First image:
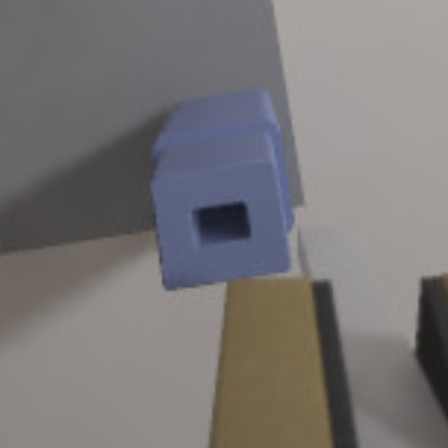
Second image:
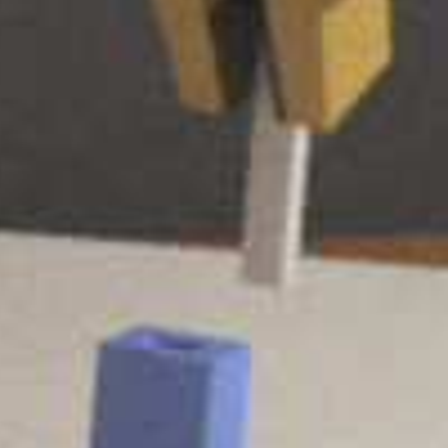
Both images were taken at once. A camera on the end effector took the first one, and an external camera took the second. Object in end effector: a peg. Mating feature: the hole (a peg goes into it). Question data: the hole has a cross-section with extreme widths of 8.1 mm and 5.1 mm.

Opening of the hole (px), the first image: (220, 224)
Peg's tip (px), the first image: (325, 242)
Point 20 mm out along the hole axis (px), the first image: (216, 282)
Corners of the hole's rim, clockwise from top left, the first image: (190, 210), (244, 202), (250, 238), (195, 247)
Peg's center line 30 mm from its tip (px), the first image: (370, 369)
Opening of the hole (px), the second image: (175, 343)
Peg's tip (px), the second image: (266, 284)
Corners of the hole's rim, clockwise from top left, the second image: (143, 342), (157, 335), (207, 344), (193, 351)
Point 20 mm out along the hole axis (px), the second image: (186, 212)
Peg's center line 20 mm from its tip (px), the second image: (278, 150)
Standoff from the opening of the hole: 11.5 mm
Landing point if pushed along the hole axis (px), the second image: (259, 360)
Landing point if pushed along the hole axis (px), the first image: (315, 214)

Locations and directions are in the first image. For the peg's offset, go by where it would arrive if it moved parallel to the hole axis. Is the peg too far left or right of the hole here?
right

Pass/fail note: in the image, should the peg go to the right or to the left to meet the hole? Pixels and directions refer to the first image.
To the left

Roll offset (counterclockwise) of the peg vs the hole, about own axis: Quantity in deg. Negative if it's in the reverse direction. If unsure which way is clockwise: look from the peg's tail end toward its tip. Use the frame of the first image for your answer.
-7.1
